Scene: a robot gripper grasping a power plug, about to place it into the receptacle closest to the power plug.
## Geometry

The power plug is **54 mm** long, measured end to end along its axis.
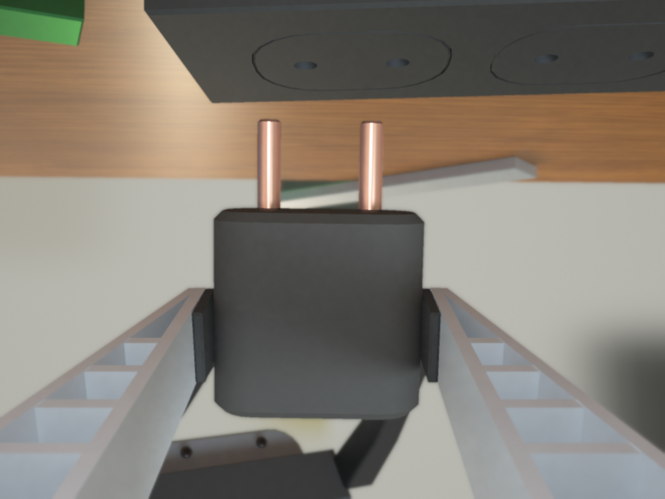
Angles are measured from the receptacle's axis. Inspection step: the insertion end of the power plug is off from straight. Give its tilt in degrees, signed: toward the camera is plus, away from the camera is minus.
12°
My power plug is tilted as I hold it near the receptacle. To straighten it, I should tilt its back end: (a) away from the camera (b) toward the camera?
b
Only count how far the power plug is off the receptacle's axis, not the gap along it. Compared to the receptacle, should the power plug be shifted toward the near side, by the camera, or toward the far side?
Toward the far side, 12.8 mm.
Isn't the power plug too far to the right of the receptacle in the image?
No
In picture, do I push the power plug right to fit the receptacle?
Yes
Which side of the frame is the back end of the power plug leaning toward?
Left
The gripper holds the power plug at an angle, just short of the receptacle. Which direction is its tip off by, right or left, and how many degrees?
Right, 2 degrees
